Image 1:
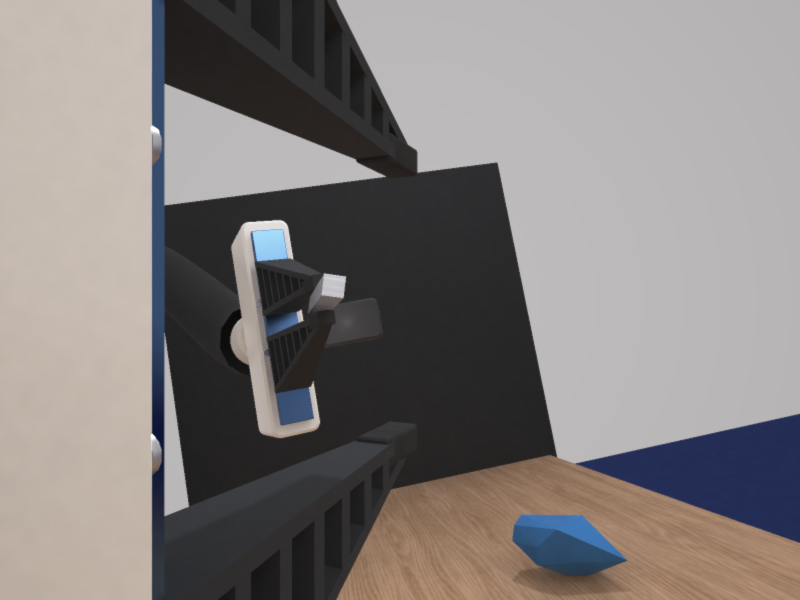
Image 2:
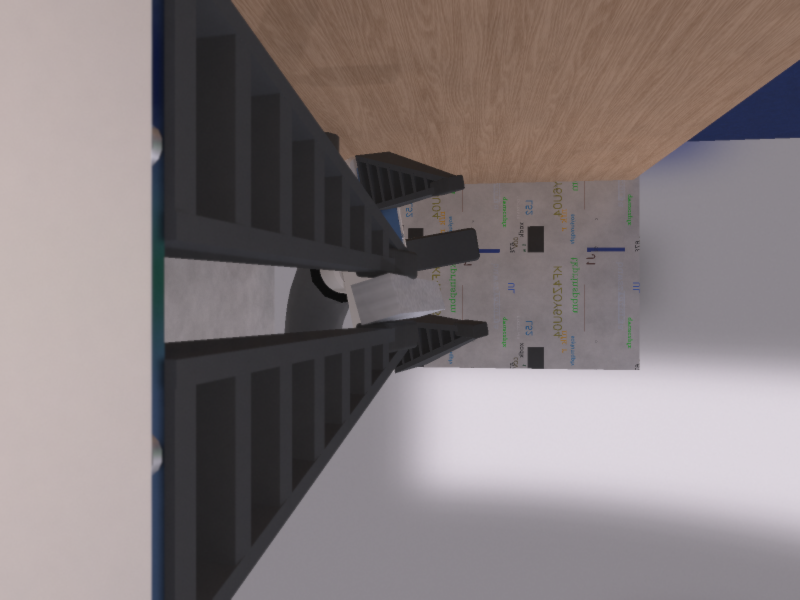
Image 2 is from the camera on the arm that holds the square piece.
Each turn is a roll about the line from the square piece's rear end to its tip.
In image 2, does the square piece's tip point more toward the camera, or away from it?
Away
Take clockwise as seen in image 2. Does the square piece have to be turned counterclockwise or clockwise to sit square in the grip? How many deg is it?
16 degrees clockwise
